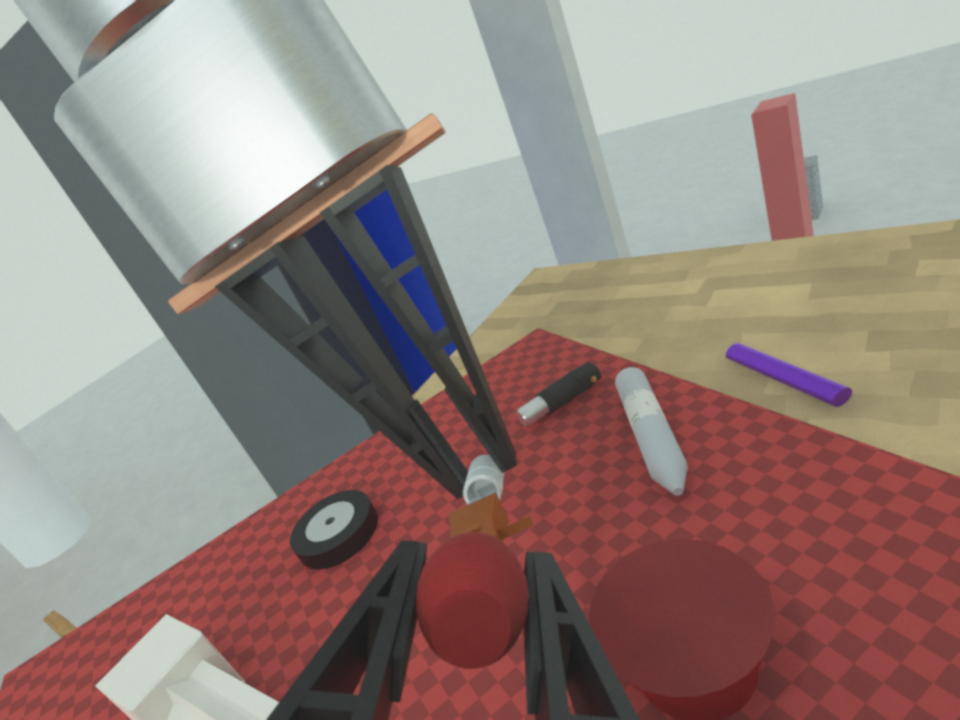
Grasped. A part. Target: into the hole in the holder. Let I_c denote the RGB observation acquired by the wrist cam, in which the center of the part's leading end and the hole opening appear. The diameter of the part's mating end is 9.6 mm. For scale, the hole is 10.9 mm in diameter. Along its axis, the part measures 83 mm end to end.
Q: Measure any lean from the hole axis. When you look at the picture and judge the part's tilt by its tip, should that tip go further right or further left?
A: The tip should go further right.

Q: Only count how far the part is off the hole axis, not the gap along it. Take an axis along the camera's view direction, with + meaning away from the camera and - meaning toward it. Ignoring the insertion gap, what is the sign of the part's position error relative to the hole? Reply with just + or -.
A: +

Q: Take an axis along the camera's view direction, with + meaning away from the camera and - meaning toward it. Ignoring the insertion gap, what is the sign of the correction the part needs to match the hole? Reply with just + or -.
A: -

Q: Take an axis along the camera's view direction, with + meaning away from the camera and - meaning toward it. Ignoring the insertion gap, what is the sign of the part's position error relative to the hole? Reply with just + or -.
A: +

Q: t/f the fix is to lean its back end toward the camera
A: false

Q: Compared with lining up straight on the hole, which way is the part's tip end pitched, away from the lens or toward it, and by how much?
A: Away from the lens, 8°
